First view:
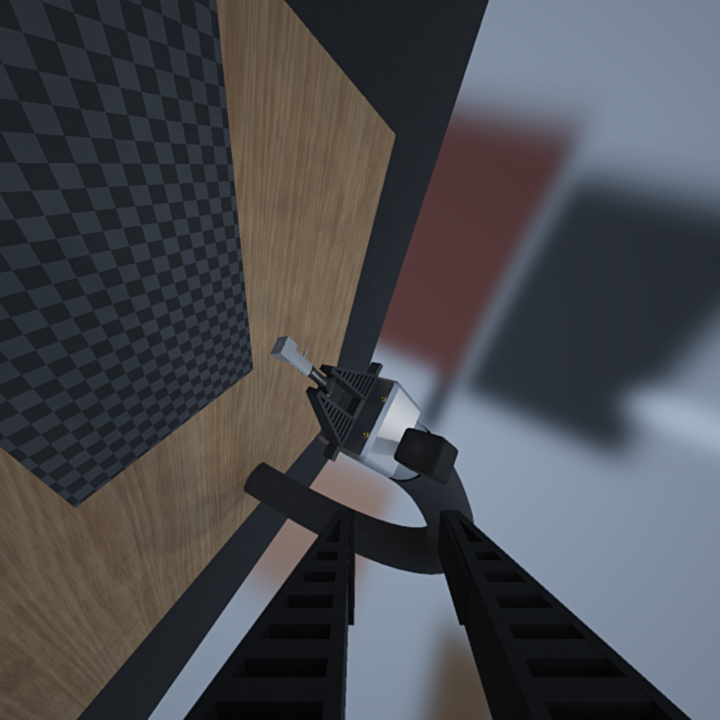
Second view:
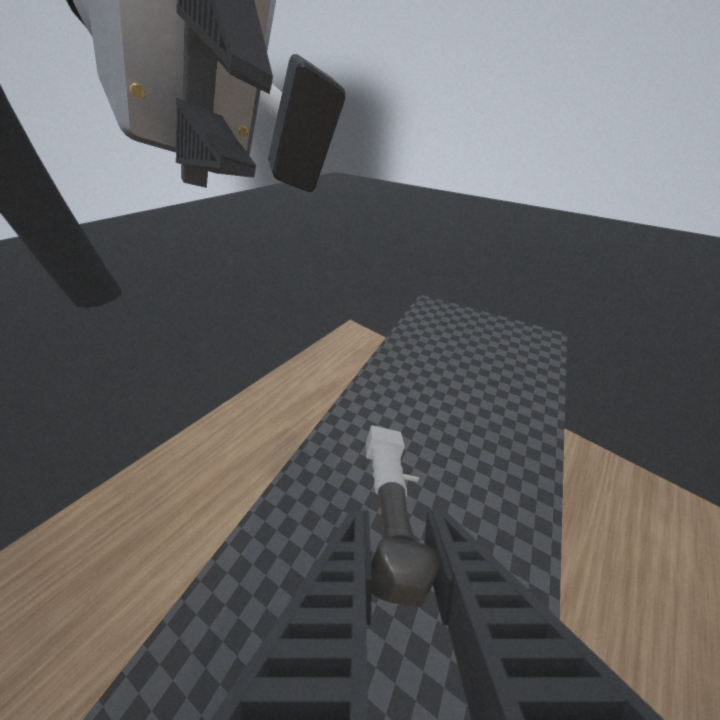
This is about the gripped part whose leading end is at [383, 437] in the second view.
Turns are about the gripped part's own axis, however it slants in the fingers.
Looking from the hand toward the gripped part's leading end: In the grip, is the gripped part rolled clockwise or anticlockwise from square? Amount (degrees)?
Clockwise, 14°
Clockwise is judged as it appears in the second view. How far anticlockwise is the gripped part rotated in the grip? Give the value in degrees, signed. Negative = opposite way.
-14
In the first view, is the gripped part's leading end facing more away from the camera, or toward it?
Toward
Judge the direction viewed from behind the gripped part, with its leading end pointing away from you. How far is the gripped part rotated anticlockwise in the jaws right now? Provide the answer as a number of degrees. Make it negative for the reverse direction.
-14
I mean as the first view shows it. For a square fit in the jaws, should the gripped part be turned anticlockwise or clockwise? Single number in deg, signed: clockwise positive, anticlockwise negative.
14
